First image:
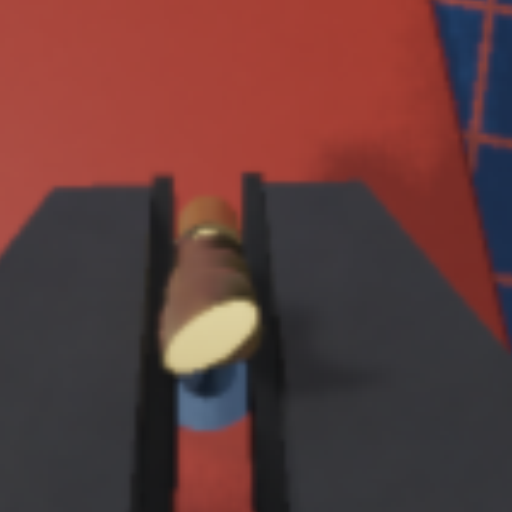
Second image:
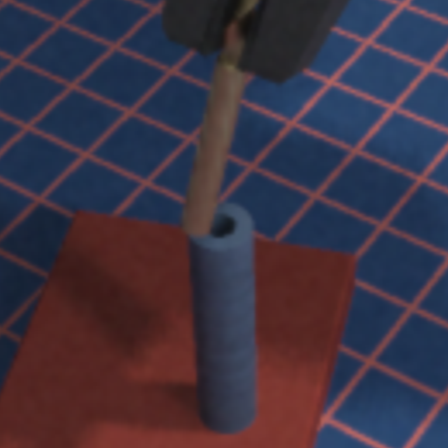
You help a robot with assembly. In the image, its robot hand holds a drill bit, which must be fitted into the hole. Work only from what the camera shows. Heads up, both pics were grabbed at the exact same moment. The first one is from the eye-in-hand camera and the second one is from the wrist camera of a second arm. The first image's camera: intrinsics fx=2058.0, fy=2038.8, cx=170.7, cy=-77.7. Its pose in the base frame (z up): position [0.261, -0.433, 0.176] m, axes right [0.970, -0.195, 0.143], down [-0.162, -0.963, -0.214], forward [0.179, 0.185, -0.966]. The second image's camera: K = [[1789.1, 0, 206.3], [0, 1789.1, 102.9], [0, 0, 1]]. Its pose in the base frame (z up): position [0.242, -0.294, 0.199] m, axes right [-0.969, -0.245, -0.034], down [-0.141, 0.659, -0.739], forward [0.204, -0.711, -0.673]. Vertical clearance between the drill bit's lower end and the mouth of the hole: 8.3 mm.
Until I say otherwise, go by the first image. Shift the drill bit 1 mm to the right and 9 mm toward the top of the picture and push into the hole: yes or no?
No. That move goes the wrong way. Swing the drill bit's tail end 9° to the right and 8° toward the top of the picture, pivoting on its leading end. Move the drill bit 1 mm to the right and 9 mm toward the bottom of the picture. Then push it straight in.
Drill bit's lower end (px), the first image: [208, 224]
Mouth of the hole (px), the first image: [206, 367]
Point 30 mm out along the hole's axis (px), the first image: [303, 365]
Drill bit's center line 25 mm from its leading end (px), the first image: [209, 260]
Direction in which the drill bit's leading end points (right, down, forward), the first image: [0.02, 0.08, 1.00]
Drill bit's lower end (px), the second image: [195, 227]
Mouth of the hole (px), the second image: [219, 225]
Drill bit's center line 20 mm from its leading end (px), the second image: [226, 91]
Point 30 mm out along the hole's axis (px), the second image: [211, 34]
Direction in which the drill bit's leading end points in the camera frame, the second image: [-0.17, 0.77, 0.62]
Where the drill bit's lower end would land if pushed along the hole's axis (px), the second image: [197, 277]
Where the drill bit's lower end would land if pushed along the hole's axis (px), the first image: [188, 233]
